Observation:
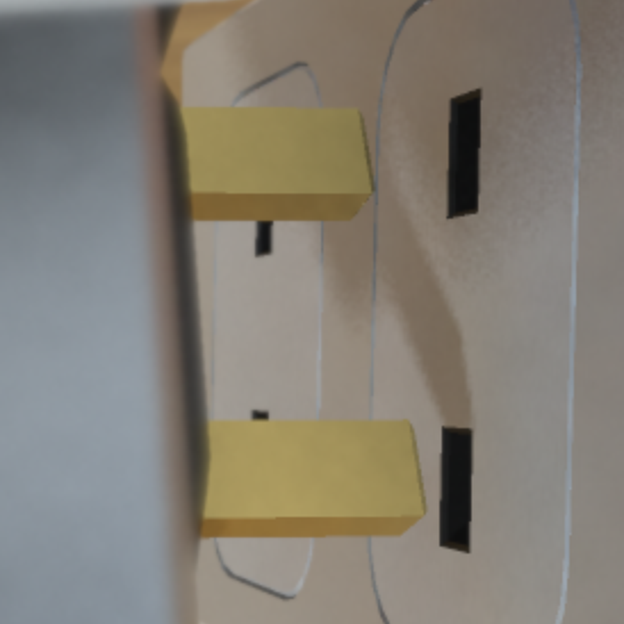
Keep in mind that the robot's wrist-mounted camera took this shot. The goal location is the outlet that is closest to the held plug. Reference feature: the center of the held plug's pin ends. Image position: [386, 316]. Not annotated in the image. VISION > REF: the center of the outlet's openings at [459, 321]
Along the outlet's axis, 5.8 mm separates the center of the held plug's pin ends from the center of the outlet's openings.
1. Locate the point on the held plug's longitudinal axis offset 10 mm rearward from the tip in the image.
[233, 316]
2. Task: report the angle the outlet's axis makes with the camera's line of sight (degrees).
70.3 deg
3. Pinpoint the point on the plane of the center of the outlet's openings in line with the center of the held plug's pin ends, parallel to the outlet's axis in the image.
[476, 318]
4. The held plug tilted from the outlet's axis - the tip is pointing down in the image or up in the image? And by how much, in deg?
Up, 1.2 deg
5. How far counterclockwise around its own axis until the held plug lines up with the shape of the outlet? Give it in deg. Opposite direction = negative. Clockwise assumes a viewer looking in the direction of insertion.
-22.4
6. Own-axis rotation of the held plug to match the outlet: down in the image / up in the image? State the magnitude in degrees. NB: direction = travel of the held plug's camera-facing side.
Down, 22.4 deg
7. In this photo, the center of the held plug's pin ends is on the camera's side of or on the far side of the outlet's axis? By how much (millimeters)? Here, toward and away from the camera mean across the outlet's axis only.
Camera's side, 3.1 mm
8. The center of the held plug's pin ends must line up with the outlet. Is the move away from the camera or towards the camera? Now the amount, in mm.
Away, 3.1 mm
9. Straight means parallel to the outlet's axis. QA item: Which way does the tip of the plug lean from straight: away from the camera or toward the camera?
The tip leans 3.8° away from the camera.
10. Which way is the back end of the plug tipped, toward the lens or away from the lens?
Toward the lens
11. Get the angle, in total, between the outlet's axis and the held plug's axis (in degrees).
4.0 deg
